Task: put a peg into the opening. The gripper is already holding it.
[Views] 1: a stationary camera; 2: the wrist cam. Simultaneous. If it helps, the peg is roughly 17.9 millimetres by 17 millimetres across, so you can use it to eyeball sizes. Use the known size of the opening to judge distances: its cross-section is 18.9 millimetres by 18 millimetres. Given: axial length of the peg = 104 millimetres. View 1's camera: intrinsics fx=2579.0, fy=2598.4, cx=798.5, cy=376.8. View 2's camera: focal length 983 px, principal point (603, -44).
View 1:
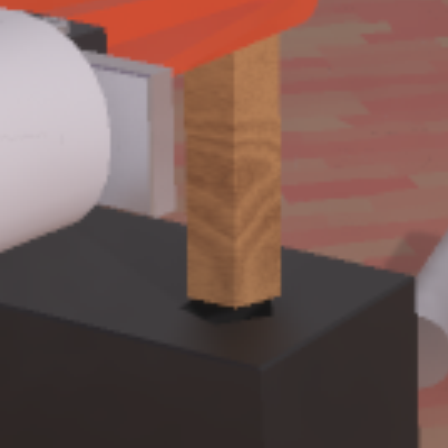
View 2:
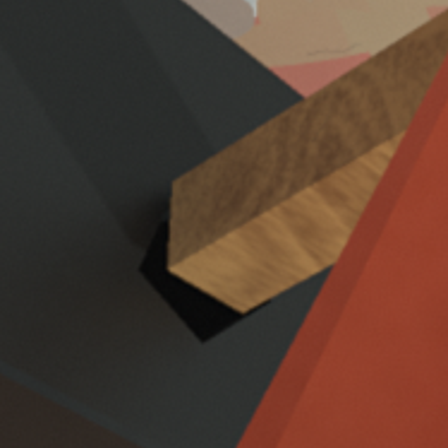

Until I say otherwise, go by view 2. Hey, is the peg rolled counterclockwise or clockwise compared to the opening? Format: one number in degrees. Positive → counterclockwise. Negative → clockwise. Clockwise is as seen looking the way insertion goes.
20.3
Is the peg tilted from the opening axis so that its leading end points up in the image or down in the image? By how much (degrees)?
Down, 1.5 degrees
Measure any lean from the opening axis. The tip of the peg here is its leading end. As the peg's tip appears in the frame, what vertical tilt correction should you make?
Tip tilted up
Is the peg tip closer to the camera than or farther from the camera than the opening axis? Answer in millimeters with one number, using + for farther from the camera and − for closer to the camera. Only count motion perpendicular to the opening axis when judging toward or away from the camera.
2
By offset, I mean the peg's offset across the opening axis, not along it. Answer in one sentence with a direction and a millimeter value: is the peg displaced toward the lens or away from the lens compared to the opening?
It is displaced 2 mm away from the lens.
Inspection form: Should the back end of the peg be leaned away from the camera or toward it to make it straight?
The back end should be leaned 2.4° toward the camera.
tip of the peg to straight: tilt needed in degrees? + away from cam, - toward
+2.4°
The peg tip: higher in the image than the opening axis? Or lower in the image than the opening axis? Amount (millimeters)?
Higher, 2 mm
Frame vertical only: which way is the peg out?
Toward the top
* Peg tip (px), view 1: (234, 291)
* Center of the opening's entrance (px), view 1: (230, 305)
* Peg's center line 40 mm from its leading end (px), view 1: (231, 94)
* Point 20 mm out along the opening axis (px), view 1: (225, 209)
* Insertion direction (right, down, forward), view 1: [-0.05, 0.91, 0.41]
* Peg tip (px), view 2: (223, 237)
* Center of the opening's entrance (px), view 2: (210, 262)
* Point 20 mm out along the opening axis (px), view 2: (322, 202)
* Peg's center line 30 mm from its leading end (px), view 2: (401, 133)
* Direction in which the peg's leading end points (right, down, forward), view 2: [-0.80, 0.49, 0.34]
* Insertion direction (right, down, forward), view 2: [-0.80, 0.46, 0.38]
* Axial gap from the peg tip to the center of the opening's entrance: 2 mm
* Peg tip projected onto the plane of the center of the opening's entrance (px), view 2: (212, 243)
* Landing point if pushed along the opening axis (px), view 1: (234, 301)
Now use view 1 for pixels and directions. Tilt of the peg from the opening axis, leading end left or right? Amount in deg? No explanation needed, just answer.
Left, 1.8 degrees
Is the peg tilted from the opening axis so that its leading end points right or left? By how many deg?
Left, 1.8 degrees
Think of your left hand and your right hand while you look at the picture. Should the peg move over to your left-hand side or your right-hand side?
It should move over to the left-hand side.
